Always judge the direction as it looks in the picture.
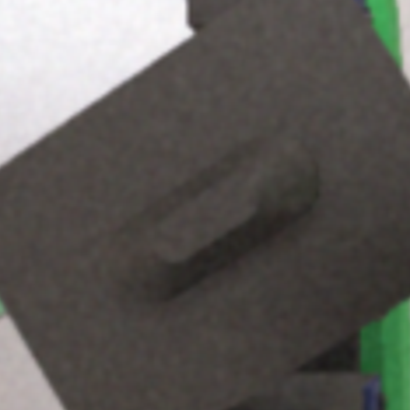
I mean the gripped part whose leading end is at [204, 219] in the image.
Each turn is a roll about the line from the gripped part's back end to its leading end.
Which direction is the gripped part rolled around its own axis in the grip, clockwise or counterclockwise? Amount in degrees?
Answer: Counterclockwise, 30°

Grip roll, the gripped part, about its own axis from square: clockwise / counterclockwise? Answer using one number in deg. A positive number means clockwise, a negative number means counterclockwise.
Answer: -30
